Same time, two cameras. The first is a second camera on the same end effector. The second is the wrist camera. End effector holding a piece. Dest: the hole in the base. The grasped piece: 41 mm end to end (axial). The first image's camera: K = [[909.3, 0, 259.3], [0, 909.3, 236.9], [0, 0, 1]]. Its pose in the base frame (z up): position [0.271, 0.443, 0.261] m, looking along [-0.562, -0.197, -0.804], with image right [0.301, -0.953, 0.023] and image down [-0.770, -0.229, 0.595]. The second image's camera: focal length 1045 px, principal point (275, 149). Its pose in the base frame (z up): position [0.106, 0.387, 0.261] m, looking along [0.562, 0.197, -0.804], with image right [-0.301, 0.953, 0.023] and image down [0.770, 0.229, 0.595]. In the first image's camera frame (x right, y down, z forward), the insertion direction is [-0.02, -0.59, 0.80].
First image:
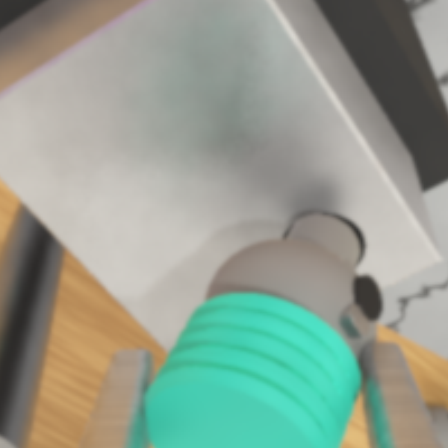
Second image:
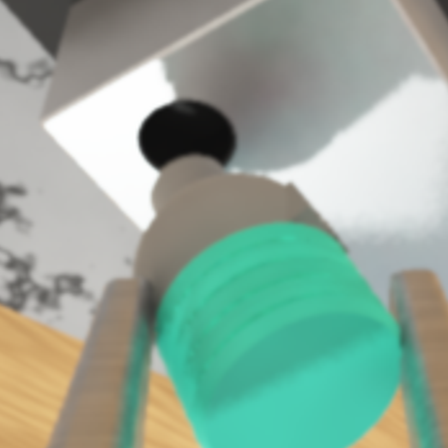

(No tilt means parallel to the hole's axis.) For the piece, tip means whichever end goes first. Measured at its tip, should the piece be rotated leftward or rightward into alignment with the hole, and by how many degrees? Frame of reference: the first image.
Leftward, 20.9°
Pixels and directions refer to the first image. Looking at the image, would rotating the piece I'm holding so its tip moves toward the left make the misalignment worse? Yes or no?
No
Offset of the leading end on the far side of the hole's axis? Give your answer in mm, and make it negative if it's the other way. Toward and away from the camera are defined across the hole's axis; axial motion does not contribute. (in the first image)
-4.8
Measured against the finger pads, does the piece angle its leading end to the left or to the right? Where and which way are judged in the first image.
right
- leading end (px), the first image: (325, 242)
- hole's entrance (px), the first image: (322, 248)
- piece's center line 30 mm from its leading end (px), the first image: (261, 382)
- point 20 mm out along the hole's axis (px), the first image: (333, 332)
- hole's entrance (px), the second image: (186, 141)
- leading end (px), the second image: (187, 189)
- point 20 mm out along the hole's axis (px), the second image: (179, 237)
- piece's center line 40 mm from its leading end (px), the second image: (302, 389)
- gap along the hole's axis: 4.7 mm
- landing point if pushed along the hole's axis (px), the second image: (189, 168)
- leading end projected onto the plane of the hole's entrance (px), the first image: (323, 224)
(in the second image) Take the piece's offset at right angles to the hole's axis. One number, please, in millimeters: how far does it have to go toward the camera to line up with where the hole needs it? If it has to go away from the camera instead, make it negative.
+4.7 mm
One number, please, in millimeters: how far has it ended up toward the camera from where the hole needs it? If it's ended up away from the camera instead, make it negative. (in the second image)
-4.7 mm
